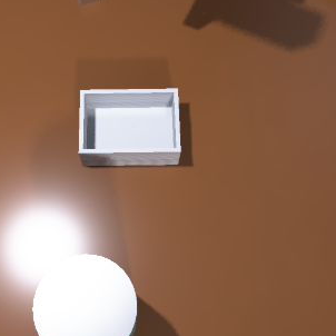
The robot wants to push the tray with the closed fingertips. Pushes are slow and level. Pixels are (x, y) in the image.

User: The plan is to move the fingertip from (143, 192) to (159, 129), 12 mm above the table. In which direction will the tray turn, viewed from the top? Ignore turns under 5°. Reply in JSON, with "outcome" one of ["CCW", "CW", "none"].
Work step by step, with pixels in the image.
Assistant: In the image, it goes mostly up.
The center of mass is at (129, 129).
The push's line passes right of the center of mass.
Pushing up, right of the center of mass, turns it counterclockwise.
Answer: {"outcome": "CCW"}
